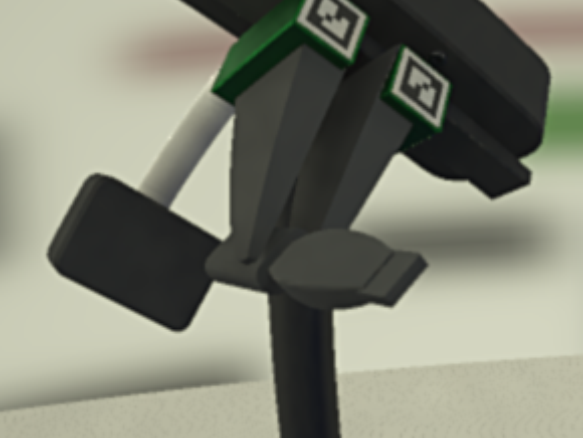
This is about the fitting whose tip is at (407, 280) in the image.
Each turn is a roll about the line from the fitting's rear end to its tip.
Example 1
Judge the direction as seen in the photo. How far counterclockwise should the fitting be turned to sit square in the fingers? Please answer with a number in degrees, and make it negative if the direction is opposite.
17
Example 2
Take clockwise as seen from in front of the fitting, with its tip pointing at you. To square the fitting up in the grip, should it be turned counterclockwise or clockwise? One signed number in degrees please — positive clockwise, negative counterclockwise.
-17
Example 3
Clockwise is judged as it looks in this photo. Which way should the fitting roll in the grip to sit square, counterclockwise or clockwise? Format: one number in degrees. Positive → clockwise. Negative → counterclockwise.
-17
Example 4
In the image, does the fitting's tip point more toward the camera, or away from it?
toward
